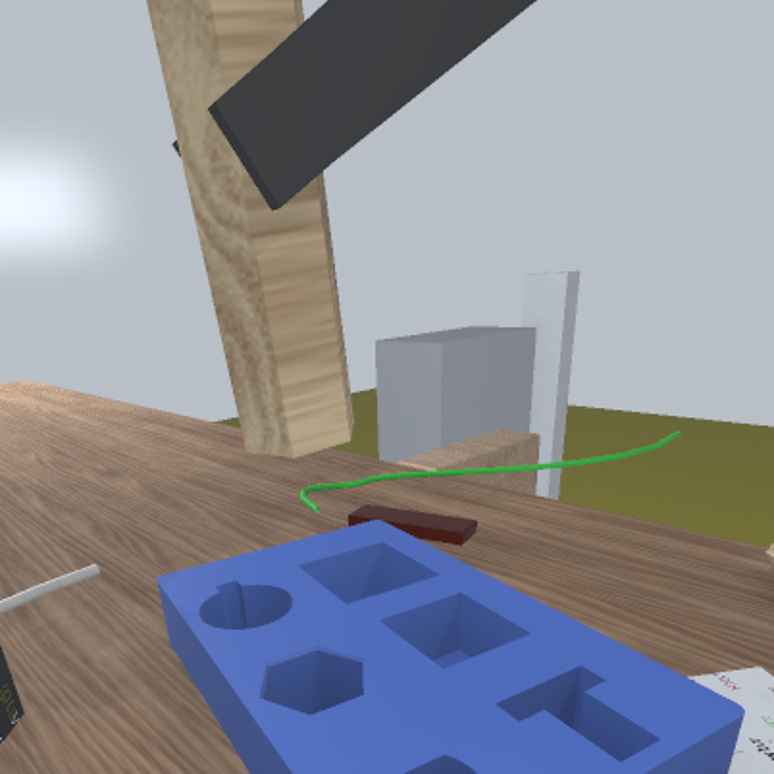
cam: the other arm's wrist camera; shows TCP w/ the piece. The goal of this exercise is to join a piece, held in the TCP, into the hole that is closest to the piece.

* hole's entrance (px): [314, 677]
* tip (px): [301, 436]
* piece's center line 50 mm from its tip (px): [269, 247]
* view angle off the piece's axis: 72.2°
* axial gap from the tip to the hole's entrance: 75.2 mm
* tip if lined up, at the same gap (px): [292, 449]

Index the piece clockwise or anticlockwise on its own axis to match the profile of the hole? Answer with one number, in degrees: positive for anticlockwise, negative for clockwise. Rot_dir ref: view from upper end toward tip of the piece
4.1

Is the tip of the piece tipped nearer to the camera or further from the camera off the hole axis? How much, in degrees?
further, 5.3°

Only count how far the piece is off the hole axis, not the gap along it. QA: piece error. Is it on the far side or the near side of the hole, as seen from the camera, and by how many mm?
Far side, 15.5 mm

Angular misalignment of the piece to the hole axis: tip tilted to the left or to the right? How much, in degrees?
right, 4.6°

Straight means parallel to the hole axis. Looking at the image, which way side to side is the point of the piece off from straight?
Right
